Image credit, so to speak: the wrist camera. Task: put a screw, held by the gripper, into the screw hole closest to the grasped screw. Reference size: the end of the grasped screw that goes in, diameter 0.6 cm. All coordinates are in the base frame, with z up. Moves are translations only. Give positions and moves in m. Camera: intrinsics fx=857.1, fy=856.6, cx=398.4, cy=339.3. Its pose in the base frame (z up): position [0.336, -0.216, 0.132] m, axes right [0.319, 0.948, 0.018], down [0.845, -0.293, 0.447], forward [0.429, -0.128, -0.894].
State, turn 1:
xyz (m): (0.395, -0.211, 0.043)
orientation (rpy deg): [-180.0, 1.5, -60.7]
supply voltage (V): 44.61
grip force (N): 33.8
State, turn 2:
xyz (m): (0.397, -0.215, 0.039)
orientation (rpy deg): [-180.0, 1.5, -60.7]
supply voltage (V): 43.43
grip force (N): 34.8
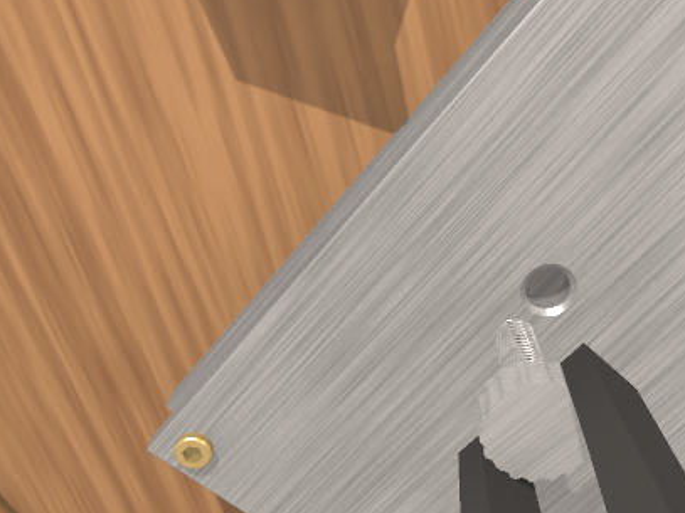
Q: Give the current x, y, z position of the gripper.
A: (0.397, -0.215, 0.039)
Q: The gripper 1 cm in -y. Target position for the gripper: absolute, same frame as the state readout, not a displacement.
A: (0.397, -0.225, 0.039)
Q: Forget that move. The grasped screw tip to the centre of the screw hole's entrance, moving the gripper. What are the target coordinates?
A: (0.393, -0.208, 0.036)
